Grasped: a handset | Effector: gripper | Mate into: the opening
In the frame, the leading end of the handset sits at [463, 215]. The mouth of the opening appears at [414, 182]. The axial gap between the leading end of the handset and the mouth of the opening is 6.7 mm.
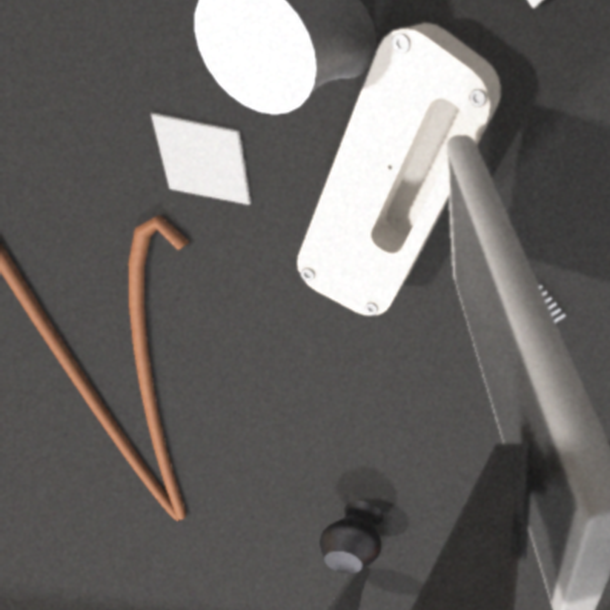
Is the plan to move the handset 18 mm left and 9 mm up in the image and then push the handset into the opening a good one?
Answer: Not yet. Swing the handset's back end 20° left and 13° up in the image, pivoting on its tip. Twist it 29° clockwise, as seen from its back end. Then make that move, and push it straight in.
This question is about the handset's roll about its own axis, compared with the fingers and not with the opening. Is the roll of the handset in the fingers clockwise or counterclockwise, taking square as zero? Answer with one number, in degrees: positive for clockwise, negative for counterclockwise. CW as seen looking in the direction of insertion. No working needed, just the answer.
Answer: 7
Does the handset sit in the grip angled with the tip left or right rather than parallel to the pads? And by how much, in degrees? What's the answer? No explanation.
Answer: 18° left
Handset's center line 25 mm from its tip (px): [478, 258]
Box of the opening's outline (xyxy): [365, 90, 470, 259]
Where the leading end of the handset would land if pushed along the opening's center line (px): [466, 209]
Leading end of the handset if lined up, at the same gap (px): [409, 188]
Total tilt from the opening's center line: 24°
